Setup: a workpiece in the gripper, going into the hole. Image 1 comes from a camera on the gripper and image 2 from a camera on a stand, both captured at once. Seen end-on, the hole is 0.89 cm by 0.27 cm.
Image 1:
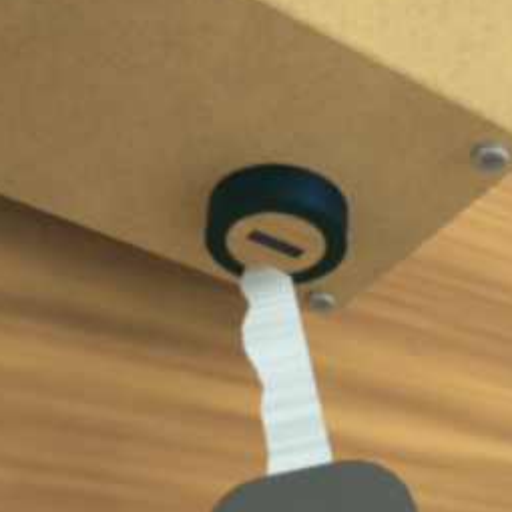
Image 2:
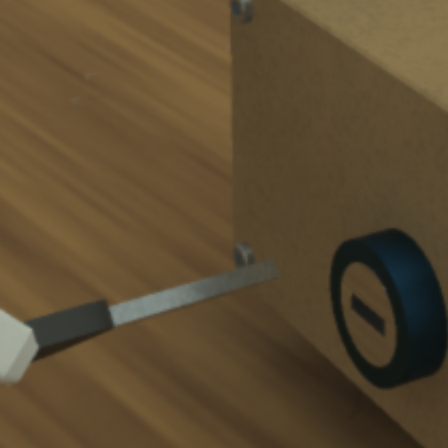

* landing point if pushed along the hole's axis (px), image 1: [261, 203]
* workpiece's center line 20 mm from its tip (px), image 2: [151, 306]
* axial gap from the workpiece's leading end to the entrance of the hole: 11.3 mm
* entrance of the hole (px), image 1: [275, 244]
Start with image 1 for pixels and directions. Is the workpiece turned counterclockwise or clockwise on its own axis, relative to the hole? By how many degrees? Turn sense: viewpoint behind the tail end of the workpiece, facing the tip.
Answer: 36.8° counterclockwise
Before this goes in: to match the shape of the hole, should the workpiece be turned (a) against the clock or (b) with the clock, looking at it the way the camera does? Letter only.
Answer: b
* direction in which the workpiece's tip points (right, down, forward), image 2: [0.68, -0.14, 0.72]
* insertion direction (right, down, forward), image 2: [0.82, -0.18, 0.54]
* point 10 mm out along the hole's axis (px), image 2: [303, 334]
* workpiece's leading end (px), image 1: [256, 270]
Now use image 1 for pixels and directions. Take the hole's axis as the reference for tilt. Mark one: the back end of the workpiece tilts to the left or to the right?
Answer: right
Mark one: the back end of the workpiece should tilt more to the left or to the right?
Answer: left
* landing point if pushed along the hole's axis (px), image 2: [345, 250]
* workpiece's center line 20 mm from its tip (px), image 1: [283, 398]
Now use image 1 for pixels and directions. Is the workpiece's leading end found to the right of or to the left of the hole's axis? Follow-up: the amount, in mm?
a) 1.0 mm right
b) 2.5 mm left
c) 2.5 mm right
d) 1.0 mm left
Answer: b
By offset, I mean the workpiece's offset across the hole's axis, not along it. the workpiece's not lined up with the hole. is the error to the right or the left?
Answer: to the left
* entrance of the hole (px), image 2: [368, 314]
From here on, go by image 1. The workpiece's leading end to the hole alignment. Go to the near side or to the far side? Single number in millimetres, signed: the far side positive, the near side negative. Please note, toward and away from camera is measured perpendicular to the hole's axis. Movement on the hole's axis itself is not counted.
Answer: 9.1
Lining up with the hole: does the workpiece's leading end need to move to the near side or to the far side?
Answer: far side
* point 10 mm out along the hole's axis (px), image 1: [271, 300]
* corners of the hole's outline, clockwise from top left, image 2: [351, 291], [385, 320], [384, 337], [351, 308]
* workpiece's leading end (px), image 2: [272, 270]
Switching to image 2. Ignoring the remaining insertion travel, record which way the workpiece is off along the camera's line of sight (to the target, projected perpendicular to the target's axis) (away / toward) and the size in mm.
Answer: Away, 1.5 mm
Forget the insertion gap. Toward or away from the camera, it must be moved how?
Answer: Toward the camera
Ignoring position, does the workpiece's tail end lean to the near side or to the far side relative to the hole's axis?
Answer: near side
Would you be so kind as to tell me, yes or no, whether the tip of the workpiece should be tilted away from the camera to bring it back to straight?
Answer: No
